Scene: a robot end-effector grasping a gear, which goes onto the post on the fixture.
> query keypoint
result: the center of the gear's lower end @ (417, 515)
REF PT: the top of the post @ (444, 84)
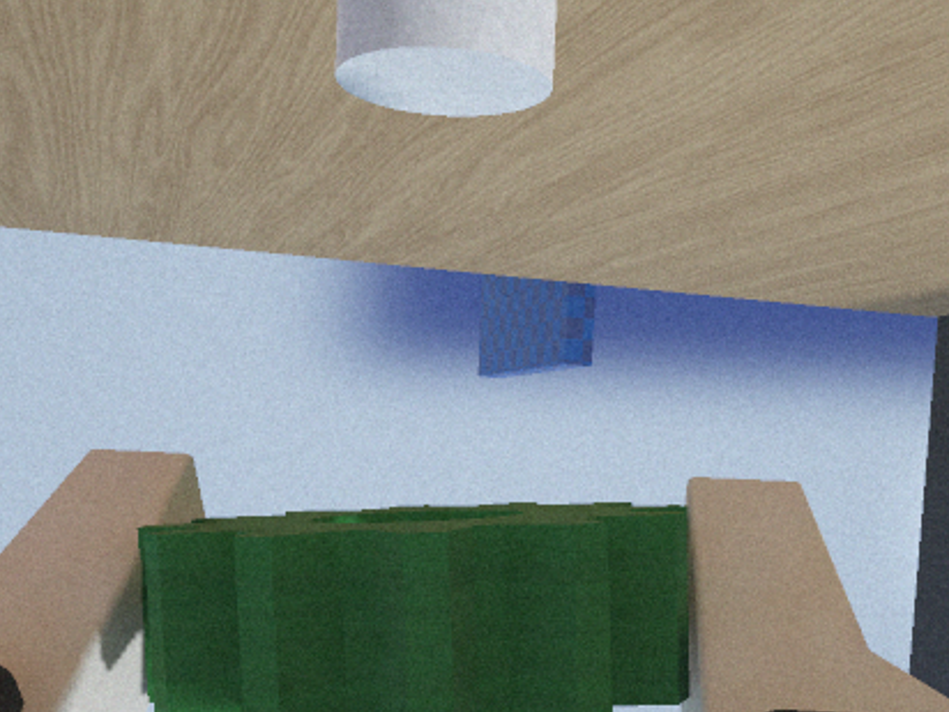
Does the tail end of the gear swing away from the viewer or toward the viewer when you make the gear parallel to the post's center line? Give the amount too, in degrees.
0.7 degrees away
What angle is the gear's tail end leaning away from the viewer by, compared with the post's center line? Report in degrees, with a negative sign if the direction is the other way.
-0.7
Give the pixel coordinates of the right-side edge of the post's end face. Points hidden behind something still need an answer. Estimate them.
(551, 91)
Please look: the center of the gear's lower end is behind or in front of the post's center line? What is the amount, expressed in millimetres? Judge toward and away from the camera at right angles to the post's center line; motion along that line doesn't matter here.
1 mm in front
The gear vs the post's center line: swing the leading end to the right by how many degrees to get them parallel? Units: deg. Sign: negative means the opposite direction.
4.5
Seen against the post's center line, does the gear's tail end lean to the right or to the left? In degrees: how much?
4.5 degrees right
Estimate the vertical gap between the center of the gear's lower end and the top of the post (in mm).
26
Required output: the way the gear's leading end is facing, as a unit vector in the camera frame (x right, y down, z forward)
[-0.04, -1.00, -0.09]
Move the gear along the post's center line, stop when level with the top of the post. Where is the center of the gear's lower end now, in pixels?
(434, 80)
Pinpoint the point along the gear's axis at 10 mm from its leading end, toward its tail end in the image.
(423, 673)
